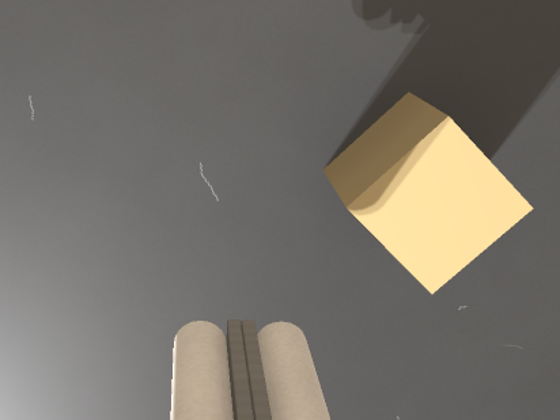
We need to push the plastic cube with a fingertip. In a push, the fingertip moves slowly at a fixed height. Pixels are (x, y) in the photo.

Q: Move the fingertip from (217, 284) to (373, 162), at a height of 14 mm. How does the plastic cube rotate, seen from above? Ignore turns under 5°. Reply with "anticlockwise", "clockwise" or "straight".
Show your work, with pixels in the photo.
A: In the photo, it goes mostly right.
The center of mass is at (419, 187).
The push's line passes above the center of mass.
Pushing right, above the center of mass, turns it clockwise.
Answer: clockwise
